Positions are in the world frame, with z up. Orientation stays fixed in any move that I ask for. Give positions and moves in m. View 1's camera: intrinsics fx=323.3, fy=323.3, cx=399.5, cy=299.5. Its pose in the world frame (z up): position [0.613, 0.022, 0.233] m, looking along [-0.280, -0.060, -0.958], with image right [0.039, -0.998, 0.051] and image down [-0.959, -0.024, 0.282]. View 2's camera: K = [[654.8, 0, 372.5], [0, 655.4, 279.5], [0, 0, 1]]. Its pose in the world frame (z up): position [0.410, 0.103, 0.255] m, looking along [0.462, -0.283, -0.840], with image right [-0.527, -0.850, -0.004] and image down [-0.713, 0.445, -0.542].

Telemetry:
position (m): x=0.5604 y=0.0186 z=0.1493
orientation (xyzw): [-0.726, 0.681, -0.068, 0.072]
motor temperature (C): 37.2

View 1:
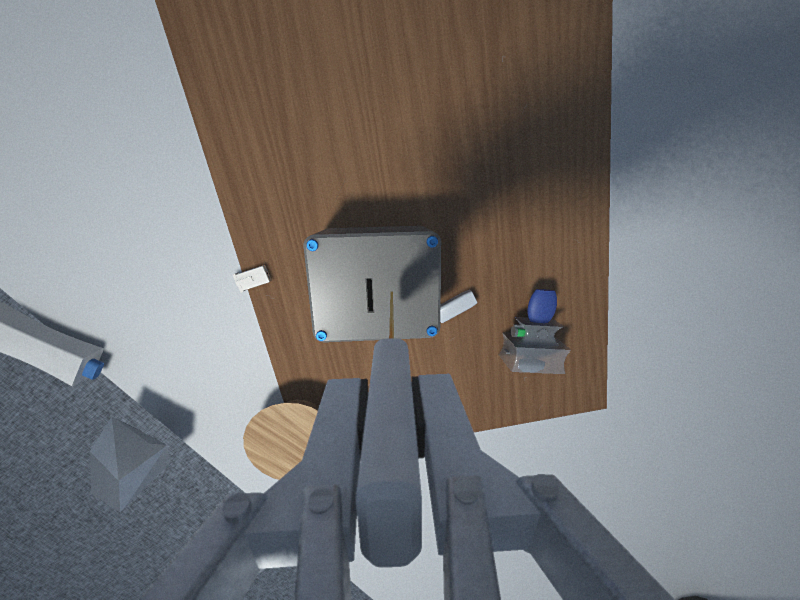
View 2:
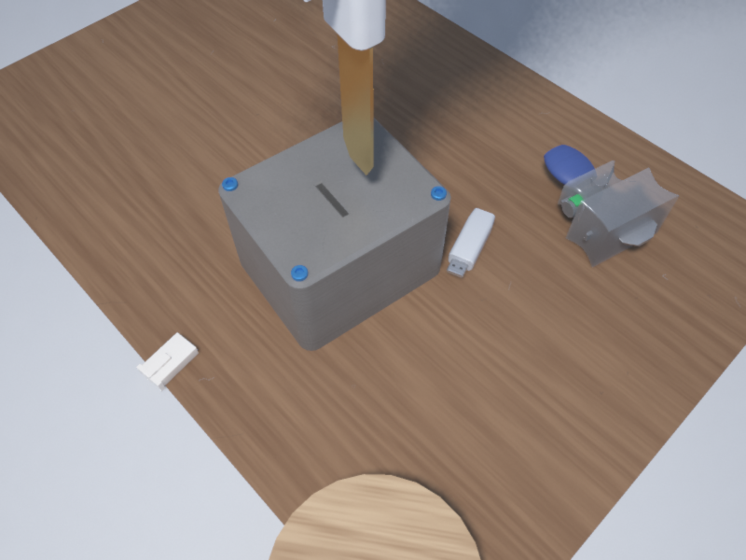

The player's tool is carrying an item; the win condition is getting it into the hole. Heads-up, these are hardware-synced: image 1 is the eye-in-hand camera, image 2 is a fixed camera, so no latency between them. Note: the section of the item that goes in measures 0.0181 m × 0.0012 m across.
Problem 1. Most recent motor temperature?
37.2 C
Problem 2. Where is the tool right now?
x=0.5604 y=0.0186 z=0.1493
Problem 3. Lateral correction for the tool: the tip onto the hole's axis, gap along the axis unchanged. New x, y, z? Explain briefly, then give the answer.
Now at x=0.5604 y=0.0186 z=0.1493
Move by x=0.0003 y=0.0125 z=0.0000
x: 0.5604 + 0.0003 = 0.5607
y: 0.0186 + 0.0125 = 0.0311
z: 0.1493 + 0.0000 = 0.1493
Answer: x=0.5607 y=0.0311 z=0.1493
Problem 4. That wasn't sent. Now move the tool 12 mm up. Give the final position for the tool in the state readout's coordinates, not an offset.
x=0.5604 y=0.0186 z=0.1613
